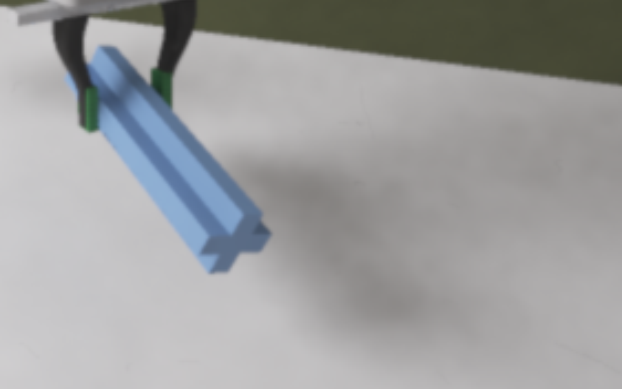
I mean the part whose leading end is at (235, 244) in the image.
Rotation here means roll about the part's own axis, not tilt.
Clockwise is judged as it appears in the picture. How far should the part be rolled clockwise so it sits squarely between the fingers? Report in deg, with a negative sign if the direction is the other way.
-15
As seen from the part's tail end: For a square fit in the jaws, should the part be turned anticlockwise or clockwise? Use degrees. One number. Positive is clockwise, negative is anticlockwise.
15
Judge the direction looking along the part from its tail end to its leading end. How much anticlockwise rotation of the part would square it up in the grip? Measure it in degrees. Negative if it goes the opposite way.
-15
